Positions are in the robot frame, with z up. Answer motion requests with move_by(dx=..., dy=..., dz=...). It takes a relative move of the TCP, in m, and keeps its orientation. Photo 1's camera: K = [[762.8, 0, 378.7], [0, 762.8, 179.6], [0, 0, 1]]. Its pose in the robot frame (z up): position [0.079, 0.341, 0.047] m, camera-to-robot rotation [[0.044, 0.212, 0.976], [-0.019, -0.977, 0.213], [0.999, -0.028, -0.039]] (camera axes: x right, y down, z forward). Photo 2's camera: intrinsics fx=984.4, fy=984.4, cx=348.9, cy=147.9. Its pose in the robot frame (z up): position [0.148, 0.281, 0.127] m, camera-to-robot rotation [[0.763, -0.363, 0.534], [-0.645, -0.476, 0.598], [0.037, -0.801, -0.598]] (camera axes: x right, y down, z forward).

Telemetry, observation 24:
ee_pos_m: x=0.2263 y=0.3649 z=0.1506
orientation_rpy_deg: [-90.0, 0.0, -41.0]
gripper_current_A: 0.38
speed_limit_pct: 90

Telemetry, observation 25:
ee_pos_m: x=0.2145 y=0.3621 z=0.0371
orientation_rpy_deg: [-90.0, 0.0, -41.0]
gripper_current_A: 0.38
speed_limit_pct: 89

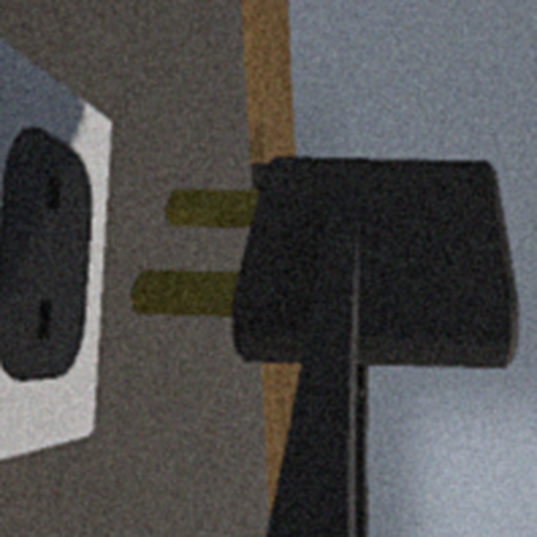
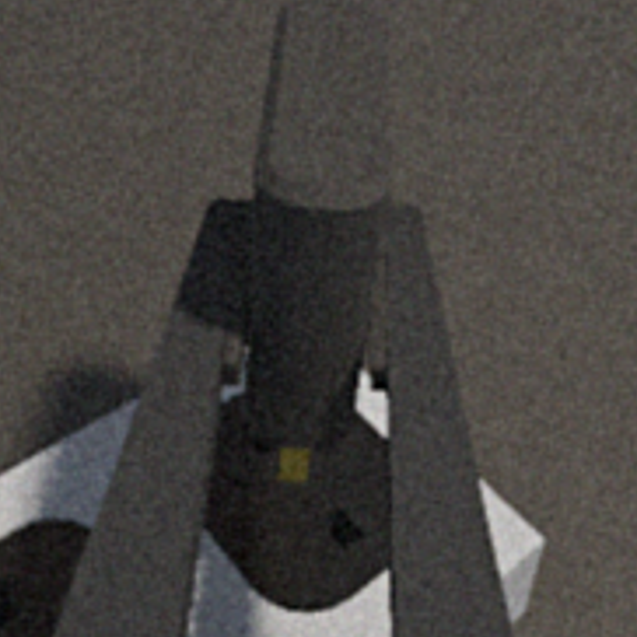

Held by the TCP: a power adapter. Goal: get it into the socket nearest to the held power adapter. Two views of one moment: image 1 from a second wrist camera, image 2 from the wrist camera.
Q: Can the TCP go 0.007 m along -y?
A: move_by(dx=0.0000, dy=-0.0070, dz=0.0000)
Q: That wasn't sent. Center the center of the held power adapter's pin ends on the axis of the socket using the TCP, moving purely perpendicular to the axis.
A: move_by(dx=-0.0006, dy=-0.0011, dz=0.0000)
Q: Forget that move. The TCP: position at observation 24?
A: x=0.2263 y=0.3649 z=0.1506
